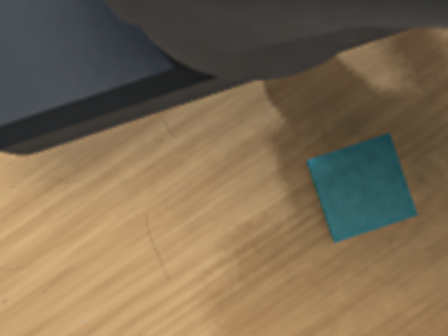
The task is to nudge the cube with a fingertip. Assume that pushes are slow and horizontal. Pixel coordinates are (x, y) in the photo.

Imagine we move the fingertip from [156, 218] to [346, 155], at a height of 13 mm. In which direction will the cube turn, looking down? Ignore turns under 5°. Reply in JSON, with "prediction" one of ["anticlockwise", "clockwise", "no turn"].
{"prediction": "clockwise"}
